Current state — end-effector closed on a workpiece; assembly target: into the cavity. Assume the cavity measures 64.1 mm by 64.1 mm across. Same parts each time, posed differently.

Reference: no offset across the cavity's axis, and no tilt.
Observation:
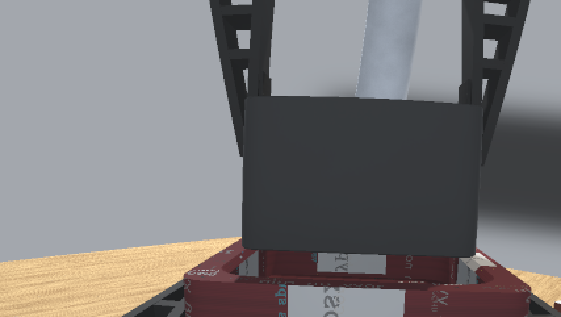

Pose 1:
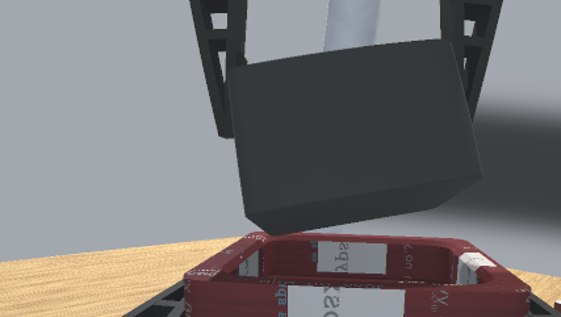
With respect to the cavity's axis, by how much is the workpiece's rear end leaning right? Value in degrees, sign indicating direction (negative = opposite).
-12

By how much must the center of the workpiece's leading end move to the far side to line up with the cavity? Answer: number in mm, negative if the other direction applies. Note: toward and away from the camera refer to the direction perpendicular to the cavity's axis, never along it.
3.8

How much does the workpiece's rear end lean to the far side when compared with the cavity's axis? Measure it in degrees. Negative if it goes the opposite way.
13

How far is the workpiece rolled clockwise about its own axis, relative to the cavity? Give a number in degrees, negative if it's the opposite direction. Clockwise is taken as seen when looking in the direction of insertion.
-5
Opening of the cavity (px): x=358, y=253
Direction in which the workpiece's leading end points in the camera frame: [0.18, 0.98, -0.06]

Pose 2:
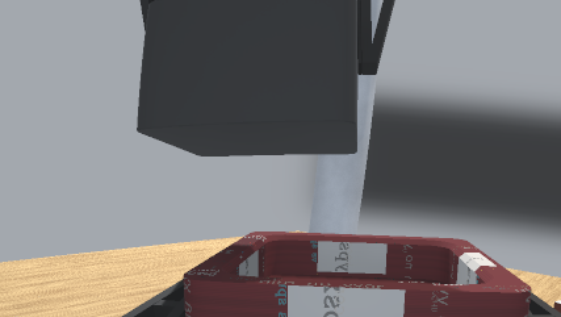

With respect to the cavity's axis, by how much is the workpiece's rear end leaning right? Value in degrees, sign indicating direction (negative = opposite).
-1

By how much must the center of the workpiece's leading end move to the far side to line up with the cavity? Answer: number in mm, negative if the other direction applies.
-6.6

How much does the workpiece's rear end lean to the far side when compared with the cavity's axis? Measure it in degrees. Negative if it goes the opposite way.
7

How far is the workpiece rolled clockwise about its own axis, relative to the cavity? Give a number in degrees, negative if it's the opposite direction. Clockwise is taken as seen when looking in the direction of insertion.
0
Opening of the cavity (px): x=358, y=253
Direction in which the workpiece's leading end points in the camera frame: [0.00, 1.00, 0.05]
